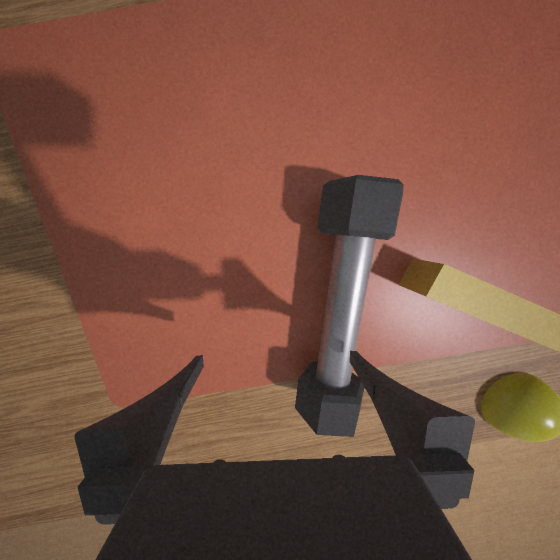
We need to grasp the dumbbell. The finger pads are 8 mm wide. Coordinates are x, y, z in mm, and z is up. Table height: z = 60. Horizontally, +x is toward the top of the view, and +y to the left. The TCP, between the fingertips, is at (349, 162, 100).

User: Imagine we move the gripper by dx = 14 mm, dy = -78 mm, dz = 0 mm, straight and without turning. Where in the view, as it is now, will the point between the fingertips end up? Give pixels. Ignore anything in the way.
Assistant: (405, 336)

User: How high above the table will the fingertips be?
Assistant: 40 mm

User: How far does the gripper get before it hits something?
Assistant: All the way
